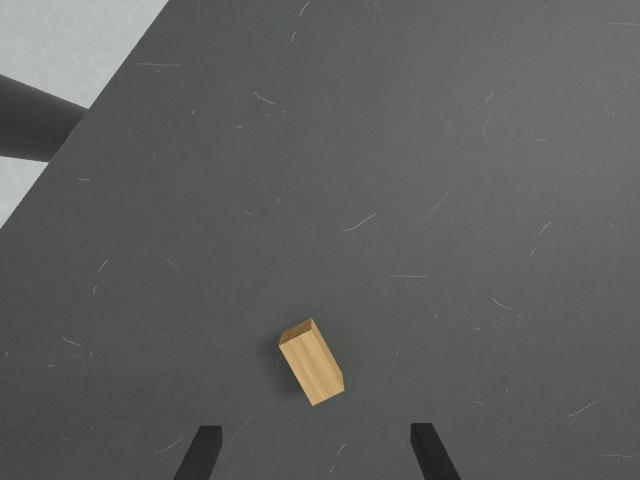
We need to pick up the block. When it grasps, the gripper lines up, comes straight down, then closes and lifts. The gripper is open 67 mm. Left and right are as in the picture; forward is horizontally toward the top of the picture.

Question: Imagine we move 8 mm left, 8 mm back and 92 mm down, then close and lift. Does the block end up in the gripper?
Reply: Yes

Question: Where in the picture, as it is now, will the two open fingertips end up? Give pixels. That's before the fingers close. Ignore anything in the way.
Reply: (250, 344) and (355, 343)
